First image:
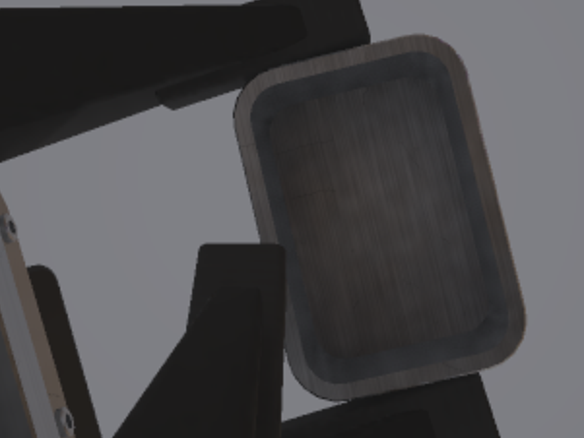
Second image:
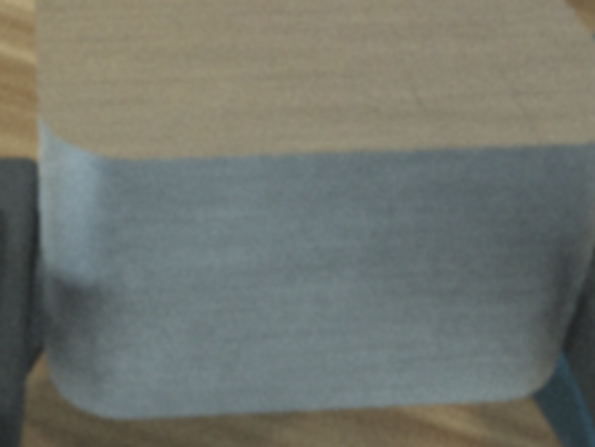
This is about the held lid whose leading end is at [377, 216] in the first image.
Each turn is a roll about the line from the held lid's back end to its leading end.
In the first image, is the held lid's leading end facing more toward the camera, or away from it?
toward

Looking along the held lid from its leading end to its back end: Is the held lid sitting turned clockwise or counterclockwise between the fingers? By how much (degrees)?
clockwise, 4.3°

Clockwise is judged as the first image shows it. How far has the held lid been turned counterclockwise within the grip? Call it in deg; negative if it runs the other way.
-4.3
